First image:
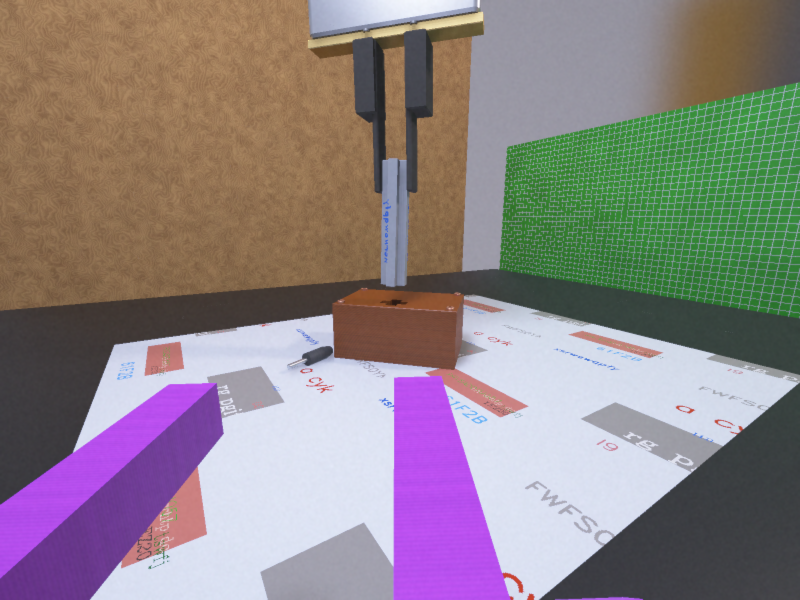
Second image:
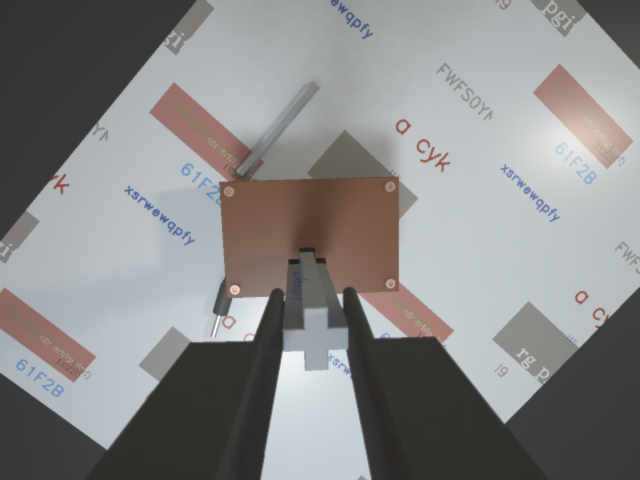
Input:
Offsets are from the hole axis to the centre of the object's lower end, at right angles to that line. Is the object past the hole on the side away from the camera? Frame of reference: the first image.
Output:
Yes

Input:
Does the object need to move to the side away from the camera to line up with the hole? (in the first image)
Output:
No
